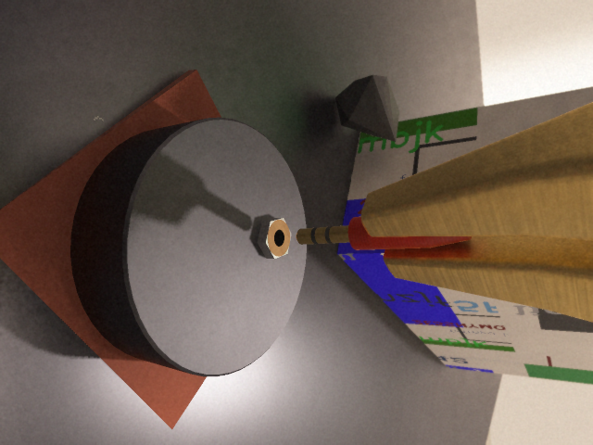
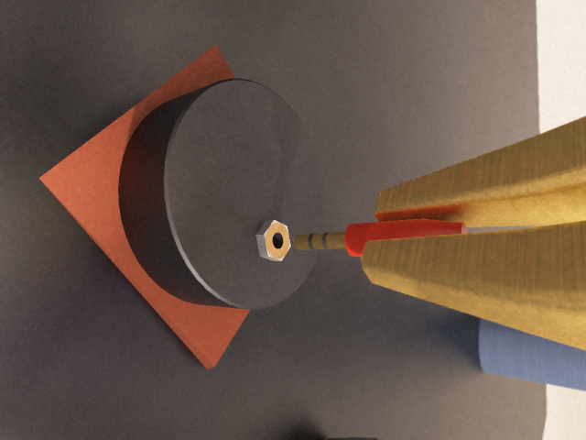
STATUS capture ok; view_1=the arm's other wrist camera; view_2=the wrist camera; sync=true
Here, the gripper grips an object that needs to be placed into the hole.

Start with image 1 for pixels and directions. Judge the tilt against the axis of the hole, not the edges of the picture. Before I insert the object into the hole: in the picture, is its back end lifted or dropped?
Lifted
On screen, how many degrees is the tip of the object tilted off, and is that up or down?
3°, down
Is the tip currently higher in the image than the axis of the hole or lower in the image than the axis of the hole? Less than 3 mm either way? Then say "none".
none
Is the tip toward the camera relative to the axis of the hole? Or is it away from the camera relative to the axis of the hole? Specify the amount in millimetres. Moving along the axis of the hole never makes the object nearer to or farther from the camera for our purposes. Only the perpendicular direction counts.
away, 1 mm
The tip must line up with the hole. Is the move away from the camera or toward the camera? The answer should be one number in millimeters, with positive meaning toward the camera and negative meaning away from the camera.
1
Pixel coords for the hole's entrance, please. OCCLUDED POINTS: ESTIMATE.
(279, 238)
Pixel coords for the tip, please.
(299, 236)
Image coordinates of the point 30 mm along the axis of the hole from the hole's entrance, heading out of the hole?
(407, 240)
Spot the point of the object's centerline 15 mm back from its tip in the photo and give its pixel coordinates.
(360, 233)
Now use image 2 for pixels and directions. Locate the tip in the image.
(296, 242)
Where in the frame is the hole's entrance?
(277, 240)
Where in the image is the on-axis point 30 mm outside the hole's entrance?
(399, 235)
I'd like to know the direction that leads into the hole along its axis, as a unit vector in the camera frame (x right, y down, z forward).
[-0.78, 0.06, 0.62]
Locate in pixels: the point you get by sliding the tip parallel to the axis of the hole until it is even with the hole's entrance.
(279, 242)
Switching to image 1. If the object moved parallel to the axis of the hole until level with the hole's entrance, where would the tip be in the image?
(280, 236)
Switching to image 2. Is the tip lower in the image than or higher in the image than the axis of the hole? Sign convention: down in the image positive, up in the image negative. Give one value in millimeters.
1
